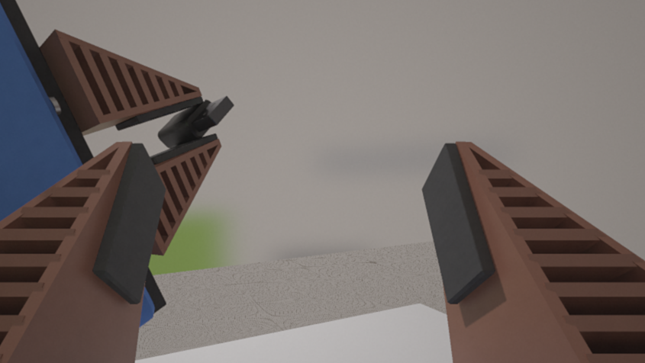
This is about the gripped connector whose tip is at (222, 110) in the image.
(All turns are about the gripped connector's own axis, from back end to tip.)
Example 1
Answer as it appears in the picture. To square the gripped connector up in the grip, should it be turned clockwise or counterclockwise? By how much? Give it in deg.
22.1 deg clockwise
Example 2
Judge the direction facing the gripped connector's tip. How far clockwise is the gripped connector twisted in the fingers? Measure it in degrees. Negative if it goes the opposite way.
-22.1
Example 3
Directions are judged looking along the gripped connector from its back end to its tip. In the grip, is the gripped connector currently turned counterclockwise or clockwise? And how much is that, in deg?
22.1 deg clockwise
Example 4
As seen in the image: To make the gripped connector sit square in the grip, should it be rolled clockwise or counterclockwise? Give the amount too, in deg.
22.1 deg clockwise
